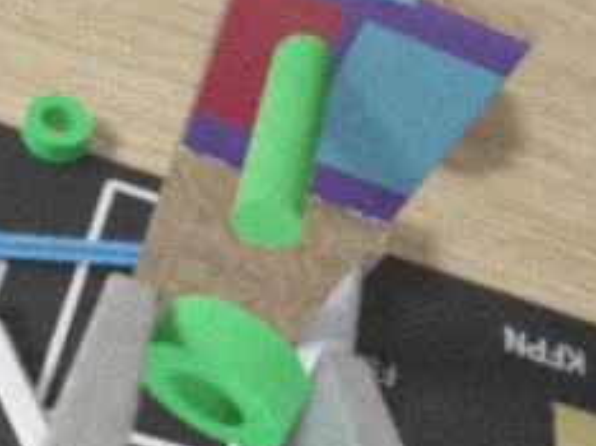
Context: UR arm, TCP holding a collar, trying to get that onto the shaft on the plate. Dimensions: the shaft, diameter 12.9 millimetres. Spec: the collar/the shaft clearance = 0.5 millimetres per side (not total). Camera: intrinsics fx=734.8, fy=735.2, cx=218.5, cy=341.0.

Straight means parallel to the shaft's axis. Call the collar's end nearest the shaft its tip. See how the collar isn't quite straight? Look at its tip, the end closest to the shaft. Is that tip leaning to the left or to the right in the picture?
Right
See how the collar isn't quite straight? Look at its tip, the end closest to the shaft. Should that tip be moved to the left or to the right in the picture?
Left
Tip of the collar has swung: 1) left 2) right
2
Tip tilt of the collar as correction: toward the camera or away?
As correction, the tip should be tilted 3° away from the camera.
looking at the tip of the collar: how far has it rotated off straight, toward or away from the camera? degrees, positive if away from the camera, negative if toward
-3°
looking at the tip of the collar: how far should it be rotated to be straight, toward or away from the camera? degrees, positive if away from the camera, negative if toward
+3°
